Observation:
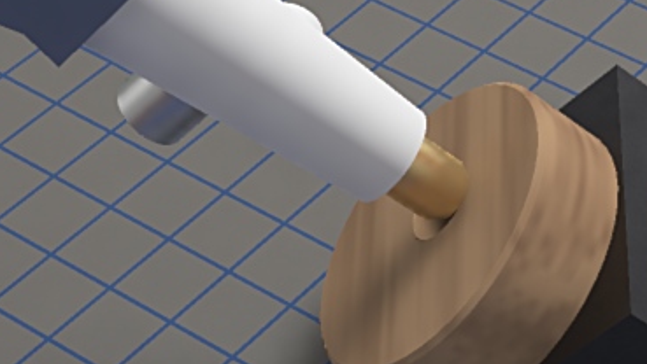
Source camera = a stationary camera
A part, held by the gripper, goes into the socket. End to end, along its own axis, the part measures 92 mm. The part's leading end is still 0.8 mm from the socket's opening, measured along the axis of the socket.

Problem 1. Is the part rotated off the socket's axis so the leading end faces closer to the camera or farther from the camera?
Closer
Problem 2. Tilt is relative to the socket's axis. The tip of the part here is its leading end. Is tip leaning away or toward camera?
toward
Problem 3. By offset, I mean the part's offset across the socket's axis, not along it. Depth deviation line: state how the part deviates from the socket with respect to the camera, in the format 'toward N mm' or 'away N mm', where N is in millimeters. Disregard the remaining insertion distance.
toward 3.5 mm
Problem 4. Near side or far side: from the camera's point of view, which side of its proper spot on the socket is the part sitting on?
Near side
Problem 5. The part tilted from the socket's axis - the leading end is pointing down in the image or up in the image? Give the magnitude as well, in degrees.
Down, 1 deg
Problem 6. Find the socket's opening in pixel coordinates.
(438, 205)
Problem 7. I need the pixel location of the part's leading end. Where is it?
(452, 196)
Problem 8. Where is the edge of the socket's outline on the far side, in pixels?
(423, 196)
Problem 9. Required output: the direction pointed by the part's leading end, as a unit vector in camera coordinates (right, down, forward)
[0.68, 0.48, 0.56]
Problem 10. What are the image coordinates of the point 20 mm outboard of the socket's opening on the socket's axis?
(309, 123)
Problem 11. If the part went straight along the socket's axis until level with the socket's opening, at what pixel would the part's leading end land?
(457, 200)
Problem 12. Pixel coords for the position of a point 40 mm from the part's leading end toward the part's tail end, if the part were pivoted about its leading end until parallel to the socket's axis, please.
(179, 20)
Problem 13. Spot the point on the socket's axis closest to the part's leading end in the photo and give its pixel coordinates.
(433, 202)
